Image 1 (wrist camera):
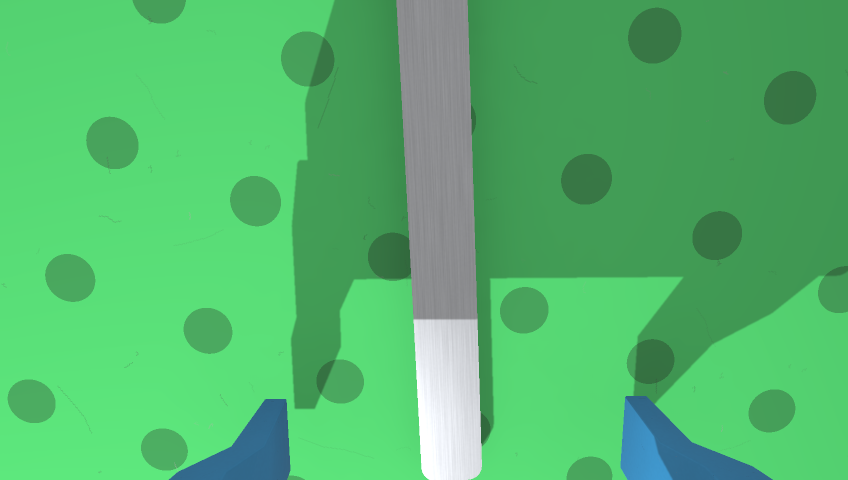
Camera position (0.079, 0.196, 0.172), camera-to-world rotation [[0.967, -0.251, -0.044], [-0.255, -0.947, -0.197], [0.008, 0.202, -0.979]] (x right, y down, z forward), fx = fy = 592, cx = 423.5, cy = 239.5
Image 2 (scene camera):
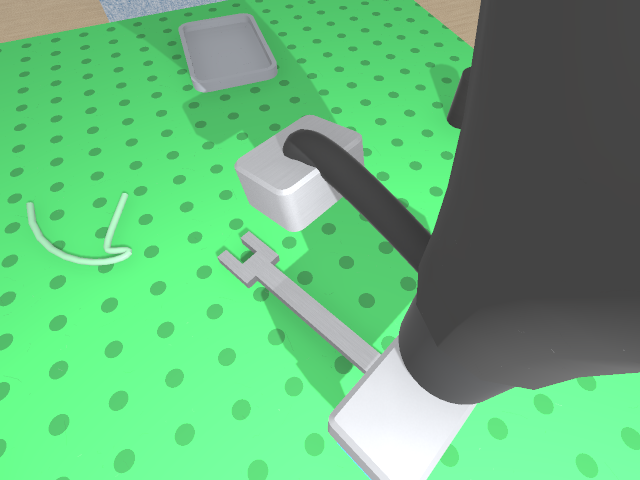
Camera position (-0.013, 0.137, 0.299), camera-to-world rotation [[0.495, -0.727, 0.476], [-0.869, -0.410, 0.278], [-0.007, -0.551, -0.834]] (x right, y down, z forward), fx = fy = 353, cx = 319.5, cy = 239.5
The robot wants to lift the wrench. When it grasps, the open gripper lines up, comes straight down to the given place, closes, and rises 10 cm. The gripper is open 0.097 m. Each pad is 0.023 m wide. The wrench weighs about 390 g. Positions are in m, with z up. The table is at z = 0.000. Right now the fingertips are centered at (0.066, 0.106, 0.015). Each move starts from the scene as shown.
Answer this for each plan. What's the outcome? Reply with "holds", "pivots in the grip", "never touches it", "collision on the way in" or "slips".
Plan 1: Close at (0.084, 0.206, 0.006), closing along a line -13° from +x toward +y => holds
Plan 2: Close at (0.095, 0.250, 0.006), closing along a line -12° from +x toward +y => holds
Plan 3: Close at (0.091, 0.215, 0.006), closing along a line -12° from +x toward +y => holds
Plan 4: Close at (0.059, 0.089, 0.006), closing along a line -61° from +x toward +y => slips
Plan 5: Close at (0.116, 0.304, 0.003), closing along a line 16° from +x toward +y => pivots in the grip
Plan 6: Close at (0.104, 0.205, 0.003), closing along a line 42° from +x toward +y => collision on the way in
